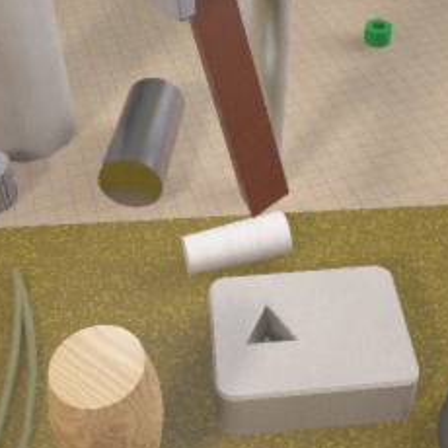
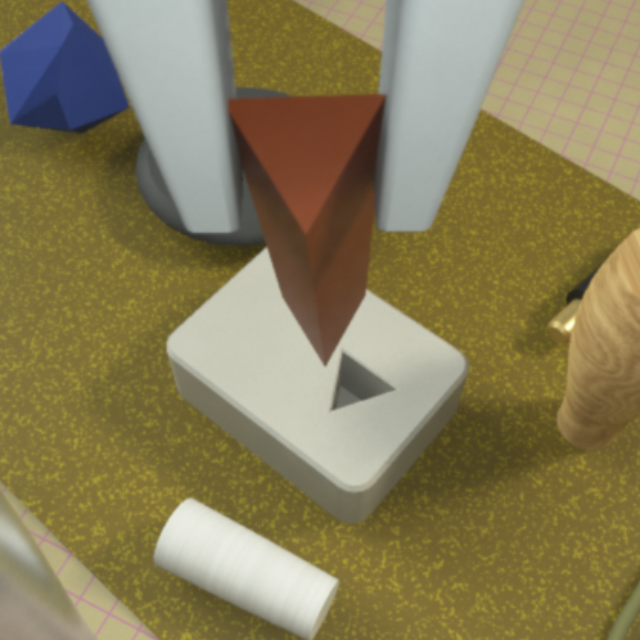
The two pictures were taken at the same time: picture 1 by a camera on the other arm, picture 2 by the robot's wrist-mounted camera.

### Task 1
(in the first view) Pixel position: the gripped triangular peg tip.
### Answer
(261, 202)
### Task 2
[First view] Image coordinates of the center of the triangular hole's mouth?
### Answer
(269, 328)
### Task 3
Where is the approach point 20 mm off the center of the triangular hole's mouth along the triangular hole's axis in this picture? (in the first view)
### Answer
(269, 293)
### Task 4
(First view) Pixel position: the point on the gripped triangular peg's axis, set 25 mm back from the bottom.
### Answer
(242, 137)
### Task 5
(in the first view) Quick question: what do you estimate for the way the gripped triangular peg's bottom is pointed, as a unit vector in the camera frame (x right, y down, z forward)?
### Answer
[0.25, 0.90, 0.35]
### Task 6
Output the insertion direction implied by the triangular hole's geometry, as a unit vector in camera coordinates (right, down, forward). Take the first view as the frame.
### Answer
[0.02, 0.78, 0.62]
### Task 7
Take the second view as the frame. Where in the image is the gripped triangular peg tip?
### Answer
(324, 320)
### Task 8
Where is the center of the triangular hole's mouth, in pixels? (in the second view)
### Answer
(356, 382)
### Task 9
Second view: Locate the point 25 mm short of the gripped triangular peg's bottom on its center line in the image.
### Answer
(321, 291)
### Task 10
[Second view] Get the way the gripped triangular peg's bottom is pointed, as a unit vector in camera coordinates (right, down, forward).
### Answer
[0.03, 0.15, 0.99]
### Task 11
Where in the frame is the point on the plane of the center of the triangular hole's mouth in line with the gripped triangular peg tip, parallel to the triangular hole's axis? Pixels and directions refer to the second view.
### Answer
(322, 424)
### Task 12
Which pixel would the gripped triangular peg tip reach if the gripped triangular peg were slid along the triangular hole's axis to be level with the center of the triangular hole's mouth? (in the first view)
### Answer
(262, 294)
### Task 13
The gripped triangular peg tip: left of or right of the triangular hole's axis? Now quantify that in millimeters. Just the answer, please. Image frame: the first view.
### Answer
2.5 mm left
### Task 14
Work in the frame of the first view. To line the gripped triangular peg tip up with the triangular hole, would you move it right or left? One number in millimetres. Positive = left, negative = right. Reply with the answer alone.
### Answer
-2.5
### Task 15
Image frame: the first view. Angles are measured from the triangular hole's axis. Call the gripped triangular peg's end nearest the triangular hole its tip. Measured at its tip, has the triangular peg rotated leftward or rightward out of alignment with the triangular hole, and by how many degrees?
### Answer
Rightward, 14°
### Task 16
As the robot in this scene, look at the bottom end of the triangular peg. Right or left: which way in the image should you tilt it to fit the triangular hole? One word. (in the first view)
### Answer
left
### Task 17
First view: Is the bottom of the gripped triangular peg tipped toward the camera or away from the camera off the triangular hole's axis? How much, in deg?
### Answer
17° toward
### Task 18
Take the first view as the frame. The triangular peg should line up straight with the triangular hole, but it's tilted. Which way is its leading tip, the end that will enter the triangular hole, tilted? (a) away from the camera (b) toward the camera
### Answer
b
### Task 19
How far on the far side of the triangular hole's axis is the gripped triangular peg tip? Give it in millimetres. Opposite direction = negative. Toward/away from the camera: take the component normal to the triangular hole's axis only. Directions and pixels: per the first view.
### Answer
15.5
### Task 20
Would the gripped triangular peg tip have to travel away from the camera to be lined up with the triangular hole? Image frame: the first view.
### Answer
No
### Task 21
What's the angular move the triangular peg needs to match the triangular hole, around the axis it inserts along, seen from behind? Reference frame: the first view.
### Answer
40 degrees clockwise
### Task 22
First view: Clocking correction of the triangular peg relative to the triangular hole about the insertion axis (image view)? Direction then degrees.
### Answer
CW 40 deg
